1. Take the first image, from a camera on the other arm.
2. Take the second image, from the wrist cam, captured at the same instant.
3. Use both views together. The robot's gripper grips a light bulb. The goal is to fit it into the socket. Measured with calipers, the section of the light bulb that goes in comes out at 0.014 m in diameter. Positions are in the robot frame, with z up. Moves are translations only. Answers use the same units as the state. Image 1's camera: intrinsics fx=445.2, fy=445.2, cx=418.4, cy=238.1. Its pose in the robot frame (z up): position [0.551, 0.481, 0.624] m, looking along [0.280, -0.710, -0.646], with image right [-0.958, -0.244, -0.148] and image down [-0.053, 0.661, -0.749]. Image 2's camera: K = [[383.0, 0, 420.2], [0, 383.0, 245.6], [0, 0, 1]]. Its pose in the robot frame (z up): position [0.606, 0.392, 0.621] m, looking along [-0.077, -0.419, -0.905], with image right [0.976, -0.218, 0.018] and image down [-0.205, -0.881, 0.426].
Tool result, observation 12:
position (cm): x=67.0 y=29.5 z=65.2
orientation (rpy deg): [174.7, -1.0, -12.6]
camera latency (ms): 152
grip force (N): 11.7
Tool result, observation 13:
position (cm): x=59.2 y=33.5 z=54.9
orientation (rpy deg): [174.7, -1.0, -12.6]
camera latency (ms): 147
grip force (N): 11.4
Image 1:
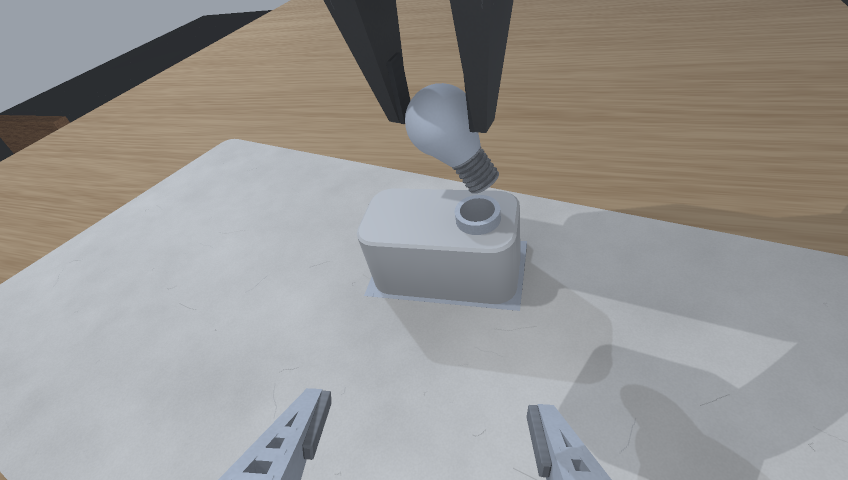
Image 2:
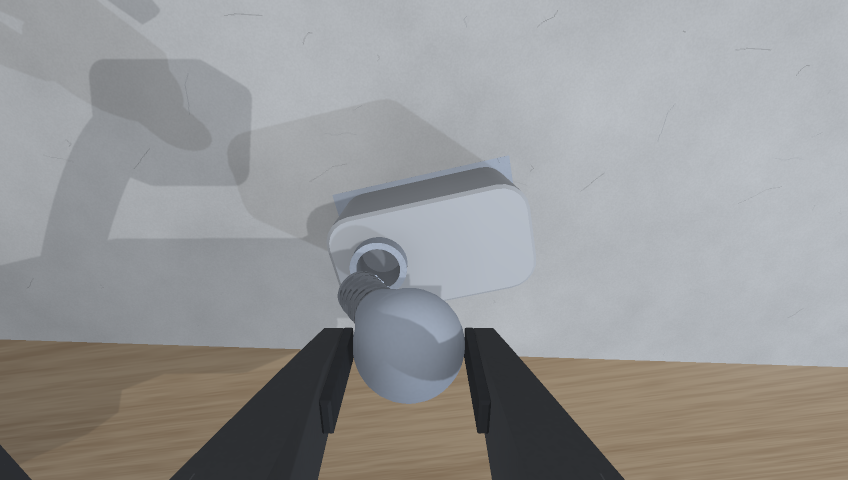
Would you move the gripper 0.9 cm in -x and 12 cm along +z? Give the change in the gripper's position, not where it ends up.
x=-0.9 y=0.0 z=12.0
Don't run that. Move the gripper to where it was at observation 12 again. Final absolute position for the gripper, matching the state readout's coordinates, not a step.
x=67.0 y=29.5 z=65.2
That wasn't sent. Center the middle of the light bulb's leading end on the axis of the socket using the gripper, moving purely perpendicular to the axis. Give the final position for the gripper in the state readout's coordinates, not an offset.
x=59.6 y=33.4 z=54.9
